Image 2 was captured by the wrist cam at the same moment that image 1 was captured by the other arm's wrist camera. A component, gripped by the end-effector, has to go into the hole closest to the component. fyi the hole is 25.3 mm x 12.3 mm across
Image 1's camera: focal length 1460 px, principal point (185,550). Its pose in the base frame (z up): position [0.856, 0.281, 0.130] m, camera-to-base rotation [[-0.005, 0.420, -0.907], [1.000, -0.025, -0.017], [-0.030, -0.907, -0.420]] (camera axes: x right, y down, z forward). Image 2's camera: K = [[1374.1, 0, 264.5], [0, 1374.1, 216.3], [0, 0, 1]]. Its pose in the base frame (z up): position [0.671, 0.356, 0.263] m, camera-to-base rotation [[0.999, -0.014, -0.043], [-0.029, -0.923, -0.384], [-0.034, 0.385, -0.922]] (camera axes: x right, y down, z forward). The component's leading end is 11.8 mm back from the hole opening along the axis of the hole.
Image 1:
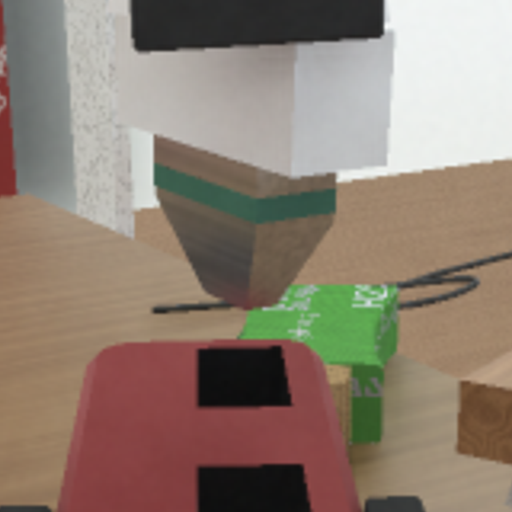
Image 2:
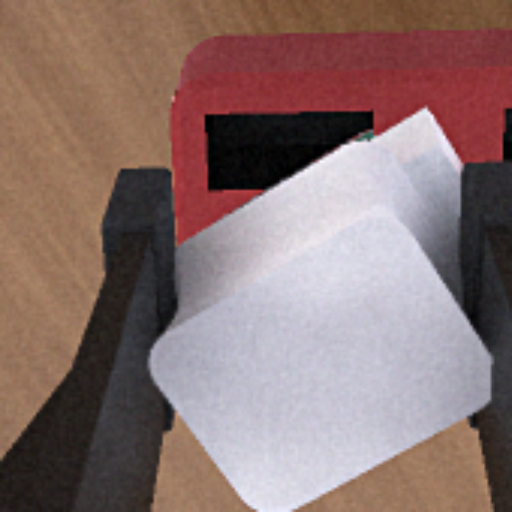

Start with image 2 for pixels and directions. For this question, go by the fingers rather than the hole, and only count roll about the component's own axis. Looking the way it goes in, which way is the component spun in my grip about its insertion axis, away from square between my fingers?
Counterclockwise

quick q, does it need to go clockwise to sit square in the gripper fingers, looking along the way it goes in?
yes

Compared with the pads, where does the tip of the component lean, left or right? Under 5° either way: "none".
none

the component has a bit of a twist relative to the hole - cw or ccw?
ccw

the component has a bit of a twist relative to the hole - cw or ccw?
ccw

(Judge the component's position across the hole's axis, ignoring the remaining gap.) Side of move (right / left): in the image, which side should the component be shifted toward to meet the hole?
Left

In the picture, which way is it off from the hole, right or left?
right

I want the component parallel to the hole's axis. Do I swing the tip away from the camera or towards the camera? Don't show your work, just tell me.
Towards

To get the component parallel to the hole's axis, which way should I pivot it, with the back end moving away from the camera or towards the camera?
Away

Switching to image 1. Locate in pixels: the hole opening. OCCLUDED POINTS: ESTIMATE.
(241,375)

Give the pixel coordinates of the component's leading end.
(239,298)

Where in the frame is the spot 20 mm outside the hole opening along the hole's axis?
(240,229)

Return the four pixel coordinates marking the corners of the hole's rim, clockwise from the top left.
(196,348), (281,346), (292,406), (196,408)

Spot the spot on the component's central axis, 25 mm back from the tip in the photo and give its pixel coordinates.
(243,101)

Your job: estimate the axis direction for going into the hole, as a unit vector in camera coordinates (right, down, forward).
[0.03, 0.90, 0.43]

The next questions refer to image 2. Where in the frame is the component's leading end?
(313,179)

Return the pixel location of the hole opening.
(289,151)

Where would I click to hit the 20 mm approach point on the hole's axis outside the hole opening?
(289,200)

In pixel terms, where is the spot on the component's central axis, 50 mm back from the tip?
(321,330)

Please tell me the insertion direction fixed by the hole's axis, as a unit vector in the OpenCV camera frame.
[0.02, -0.38, 0.92]

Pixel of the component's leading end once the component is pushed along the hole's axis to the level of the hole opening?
(312,152)

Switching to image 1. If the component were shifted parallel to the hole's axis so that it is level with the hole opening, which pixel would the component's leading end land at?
(240,383)

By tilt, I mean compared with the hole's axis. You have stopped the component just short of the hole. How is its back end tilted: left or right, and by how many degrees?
Right, 2°
